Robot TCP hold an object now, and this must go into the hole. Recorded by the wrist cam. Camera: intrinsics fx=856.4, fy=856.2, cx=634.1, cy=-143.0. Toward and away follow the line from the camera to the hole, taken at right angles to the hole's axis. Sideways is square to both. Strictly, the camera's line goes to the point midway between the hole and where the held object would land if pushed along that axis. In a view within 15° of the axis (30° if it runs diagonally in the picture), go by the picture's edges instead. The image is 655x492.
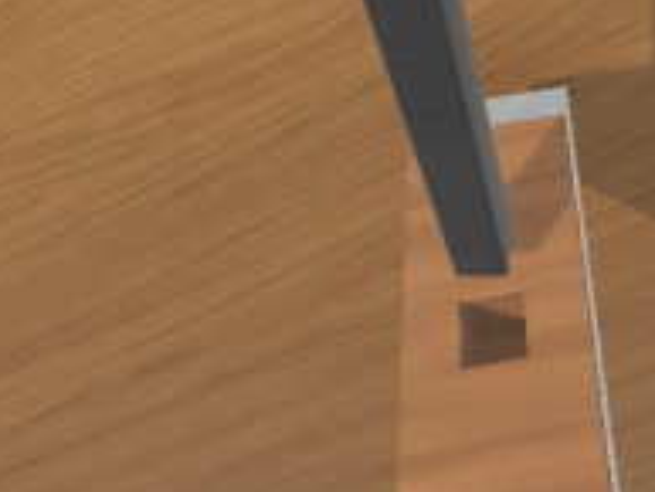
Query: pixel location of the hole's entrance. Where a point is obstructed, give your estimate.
(493,326)
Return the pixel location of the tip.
(484,249)
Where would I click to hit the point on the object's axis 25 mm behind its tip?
(465,180)
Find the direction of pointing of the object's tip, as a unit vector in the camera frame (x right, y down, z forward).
[0.02, 0.77, 0.64]
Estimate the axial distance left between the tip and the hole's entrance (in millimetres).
7
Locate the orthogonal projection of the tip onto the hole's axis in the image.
(489,311)
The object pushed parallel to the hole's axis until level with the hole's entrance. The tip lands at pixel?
(488,265)
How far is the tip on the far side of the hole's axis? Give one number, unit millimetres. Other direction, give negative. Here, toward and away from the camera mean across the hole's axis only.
11
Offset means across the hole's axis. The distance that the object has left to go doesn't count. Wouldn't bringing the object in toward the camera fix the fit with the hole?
Yes
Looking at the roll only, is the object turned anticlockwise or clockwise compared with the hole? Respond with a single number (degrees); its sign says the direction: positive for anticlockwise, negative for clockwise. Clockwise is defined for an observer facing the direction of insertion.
-10
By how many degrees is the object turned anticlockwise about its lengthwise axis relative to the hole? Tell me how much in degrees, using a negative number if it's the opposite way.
-10
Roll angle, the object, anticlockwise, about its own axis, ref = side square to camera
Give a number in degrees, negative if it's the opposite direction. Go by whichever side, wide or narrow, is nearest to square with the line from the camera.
-22
